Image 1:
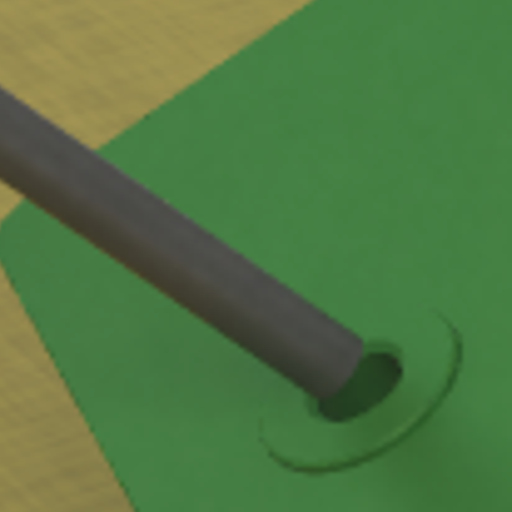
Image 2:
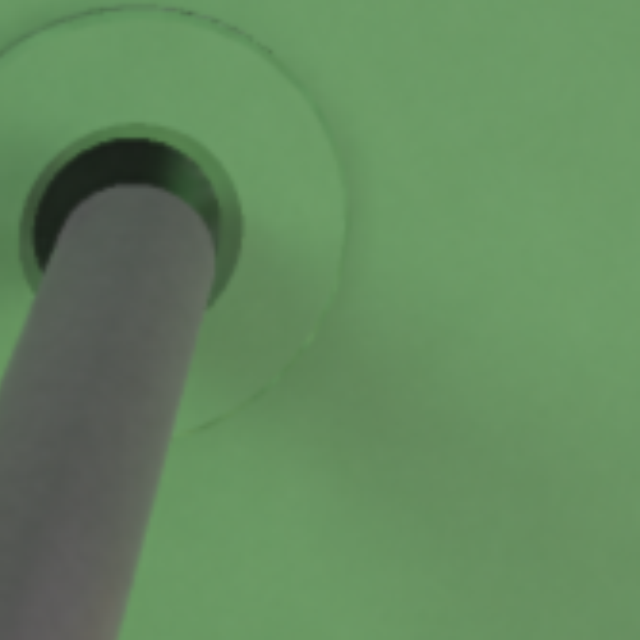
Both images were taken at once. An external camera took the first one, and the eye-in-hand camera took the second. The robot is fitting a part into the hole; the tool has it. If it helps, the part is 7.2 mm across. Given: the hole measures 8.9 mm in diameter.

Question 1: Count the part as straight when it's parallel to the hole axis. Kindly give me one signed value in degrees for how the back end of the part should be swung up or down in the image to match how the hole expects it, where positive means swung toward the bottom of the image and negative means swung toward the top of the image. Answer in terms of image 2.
-8°
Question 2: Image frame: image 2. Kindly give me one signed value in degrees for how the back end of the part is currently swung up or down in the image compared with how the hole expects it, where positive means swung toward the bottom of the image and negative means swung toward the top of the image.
+8°
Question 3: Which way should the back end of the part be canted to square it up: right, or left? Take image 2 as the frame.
It should be canted right.
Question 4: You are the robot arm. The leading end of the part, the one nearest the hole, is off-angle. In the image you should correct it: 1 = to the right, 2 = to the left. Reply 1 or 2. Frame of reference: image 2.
2
